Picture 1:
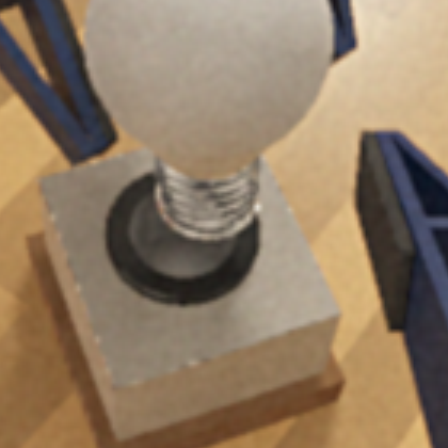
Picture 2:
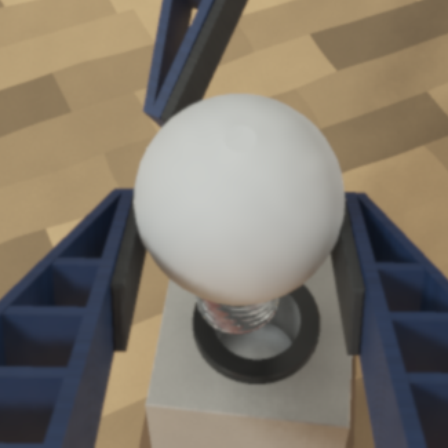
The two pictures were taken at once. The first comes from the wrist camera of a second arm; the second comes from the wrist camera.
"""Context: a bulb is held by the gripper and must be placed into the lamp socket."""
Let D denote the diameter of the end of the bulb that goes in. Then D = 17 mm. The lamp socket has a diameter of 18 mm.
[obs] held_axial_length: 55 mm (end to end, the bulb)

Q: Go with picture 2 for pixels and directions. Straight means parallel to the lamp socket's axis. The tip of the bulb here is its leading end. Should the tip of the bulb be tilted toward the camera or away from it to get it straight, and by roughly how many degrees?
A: Toward the camera, 5.4°
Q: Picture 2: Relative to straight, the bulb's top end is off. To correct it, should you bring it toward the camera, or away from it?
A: away
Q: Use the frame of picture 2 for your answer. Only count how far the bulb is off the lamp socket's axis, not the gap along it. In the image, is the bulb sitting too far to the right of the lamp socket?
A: No
